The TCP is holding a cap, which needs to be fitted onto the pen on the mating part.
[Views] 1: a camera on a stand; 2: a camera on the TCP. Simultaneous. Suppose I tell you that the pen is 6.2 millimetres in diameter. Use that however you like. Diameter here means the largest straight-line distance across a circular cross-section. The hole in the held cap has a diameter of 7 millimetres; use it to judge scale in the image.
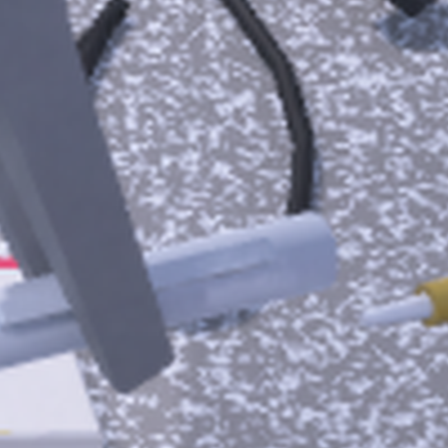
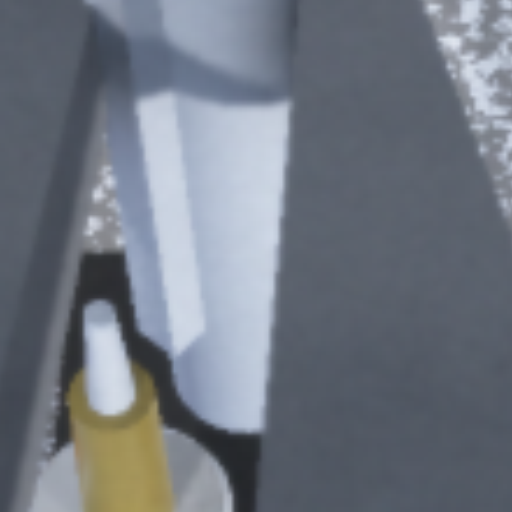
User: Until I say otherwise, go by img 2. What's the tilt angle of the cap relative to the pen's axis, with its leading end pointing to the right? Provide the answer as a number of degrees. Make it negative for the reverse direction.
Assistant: 1
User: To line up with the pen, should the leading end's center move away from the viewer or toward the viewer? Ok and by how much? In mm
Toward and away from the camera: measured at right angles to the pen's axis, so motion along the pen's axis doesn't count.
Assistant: Away, 6 mm
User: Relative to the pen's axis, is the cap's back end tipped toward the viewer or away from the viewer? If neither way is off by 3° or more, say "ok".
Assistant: ok
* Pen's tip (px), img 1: (361,320)
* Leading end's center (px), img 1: (318,250)
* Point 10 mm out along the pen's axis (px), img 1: (291,335)
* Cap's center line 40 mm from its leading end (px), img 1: (36,319)
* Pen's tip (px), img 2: (98,312)
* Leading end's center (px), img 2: (253,367)
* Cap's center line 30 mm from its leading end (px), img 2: (215,47)
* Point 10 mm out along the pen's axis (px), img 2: (84,216)
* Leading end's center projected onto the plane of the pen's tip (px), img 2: (254,375)
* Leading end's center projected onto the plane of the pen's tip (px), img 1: (324,249)
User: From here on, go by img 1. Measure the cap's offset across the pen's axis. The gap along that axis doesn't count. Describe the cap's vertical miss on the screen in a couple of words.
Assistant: Too far up
